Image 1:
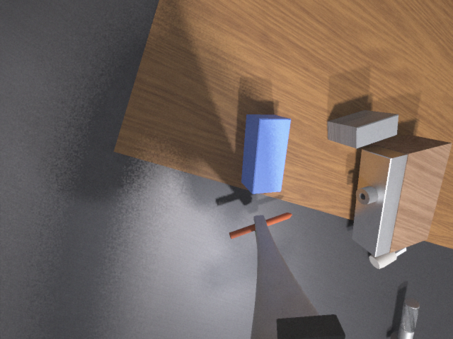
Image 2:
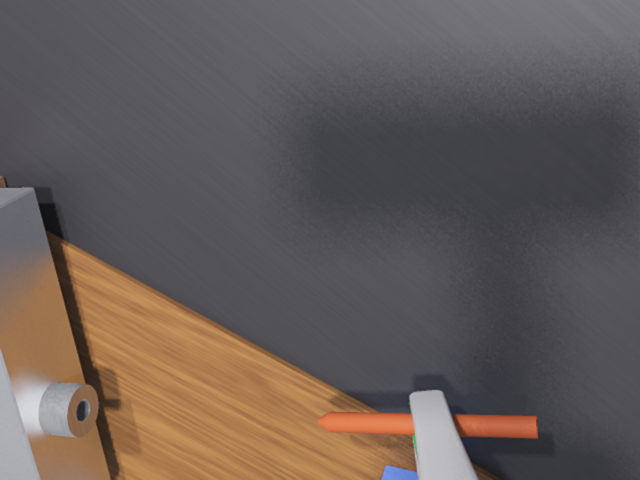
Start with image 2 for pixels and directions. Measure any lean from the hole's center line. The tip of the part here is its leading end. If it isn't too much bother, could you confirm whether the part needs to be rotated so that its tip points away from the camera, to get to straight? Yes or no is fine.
No
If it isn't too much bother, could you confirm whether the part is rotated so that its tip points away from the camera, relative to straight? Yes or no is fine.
Yes
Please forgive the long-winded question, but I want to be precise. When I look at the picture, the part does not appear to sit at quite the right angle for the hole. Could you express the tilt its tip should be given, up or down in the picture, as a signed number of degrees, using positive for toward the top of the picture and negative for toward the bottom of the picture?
+3.2°
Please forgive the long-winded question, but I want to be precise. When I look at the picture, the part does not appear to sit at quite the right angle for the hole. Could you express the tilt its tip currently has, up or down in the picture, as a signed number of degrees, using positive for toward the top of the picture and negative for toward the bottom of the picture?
-3.2°
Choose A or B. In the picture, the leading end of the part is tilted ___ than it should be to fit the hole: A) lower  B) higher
A
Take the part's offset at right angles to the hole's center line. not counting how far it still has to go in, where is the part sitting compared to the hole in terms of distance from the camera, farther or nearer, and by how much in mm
farther, 2.8 mm
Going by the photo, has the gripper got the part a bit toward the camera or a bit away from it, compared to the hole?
A bit away from the camera, 2.8 mm.
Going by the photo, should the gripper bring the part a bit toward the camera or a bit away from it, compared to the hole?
A bit toward the camera, 2.8 mm.
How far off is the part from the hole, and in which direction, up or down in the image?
2.5 mm up
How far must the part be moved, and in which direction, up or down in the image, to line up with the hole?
2.5 mm down
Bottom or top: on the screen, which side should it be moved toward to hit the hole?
bottom
